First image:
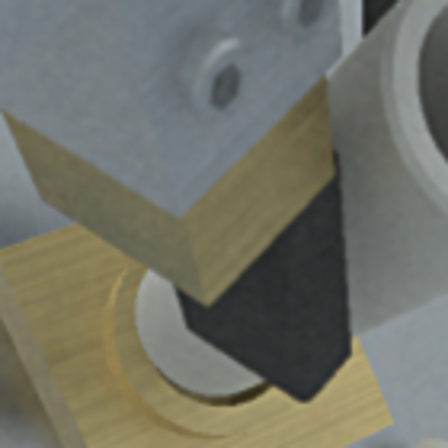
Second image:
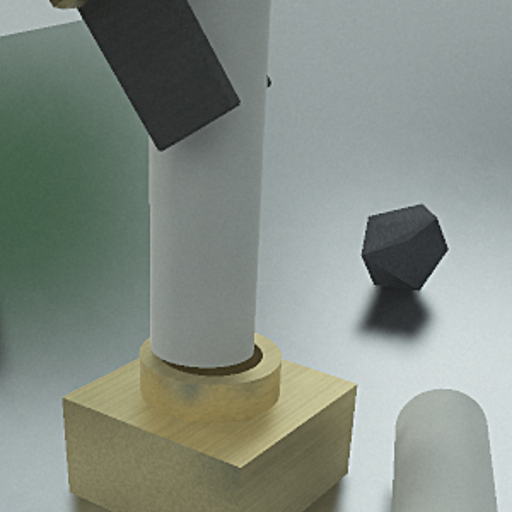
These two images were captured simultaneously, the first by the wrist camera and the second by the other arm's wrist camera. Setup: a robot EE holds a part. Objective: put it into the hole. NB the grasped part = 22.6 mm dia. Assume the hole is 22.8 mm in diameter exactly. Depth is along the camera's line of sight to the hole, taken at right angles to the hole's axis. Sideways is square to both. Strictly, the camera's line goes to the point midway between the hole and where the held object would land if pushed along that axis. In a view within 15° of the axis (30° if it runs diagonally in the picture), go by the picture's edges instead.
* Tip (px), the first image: [212, 319]
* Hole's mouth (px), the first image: [220, 330]
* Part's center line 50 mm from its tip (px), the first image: [350, 218]
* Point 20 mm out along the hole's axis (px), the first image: [259, 307]
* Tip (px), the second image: [202, 348]
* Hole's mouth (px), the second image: [211, 353]
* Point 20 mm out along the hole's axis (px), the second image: [212, 265]
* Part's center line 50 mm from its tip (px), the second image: [207, 105]
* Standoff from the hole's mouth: 0.9 mm
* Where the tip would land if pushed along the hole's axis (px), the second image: [202, 351]
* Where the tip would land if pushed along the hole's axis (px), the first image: [211, 320]

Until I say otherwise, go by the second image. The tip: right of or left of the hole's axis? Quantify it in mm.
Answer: Left, 1.9 mm

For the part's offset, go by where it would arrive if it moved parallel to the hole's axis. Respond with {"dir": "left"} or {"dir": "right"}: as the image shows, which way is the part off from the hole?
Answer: {"dir": "left"}

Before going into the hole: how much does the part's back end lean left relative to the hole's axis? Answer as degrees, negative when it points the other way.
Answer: -1

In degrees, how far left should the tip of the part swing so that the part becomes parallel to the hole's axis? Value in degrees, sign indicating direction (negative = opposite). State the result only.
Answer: -1

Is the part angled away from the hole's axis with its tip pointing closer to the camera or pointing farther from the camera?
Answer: Closer

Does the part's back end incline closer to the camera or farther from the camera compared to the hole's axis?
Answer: Farther

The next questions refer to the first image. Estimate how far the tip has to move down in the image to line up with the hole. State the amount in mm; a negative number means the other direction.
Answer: +1.9

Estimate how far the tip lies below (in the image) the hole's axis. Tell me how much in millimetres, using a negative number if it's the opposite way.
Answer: -1.9
